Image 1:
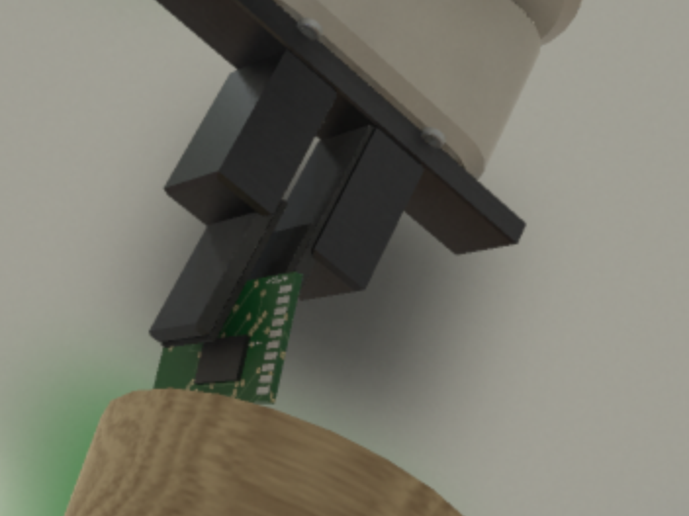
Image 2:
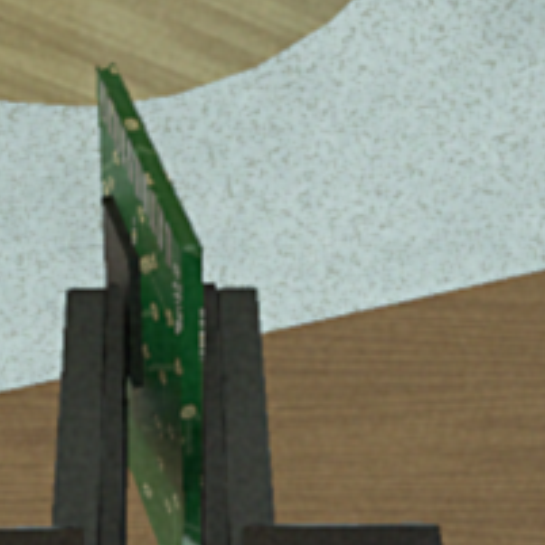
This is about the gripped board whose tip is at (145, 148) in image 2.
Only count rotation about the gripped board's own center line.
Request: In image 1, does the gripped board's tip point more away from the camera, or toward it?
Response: Toward
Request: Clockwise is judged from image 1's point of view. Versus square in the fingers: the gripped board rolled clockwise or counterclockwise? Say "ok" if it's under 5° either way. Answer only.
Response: Counterclockwise
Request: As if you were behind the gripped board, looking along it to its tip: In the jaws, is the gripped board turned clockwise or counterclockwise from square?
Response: Clockwise
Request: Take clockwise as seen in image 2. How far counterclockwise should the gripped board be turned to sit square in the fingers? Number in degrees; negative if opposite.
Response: -16
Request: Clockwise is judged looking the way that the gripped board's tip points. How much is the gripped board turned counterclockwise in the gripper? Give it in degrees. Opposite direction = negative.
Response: -16
